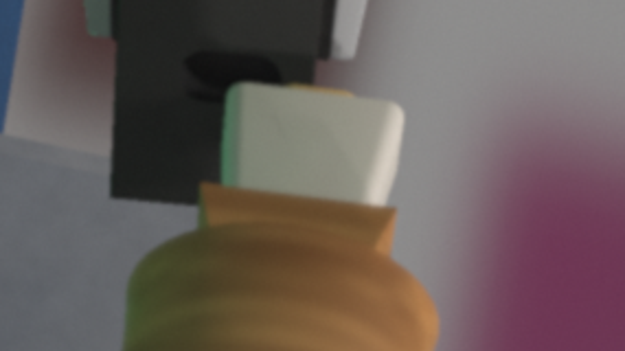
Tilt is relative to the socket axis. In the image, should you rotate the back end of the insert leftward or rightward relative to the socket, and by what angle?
Rightward, 3.3°
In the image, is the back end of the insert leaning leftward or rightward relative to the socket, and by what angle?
Leftward, 3.3°
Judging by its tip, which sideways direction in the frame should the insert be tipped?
Left
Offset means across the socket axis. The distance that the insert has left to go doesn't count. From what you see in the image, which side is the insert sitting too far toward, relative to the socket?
The right
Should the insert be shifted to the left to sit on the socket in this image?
Yes
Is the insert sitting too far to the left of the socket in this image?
No
